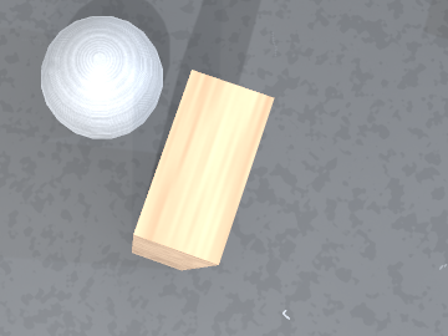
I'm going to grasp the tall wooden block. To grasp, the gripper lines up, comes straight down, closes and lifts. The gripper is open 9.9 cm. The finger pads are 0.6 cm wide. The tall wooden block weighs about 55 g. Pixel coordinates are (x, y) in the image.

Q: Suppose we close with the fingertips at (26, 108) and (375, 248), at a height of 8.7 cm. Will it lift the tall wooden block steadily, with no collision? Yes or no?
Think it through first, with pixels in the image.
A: Way in: clear.
The fingers overlap it by 2.4 cm from their tips.
Width at the pads: 2.0 cm
Once gripped, the pads press on it head-on.
Weight: about 55 g
Center of mass: (185, 194), 0.1 cm horizontally from the middle of where it's gripped
The pads can hold that.
Answer: Yes
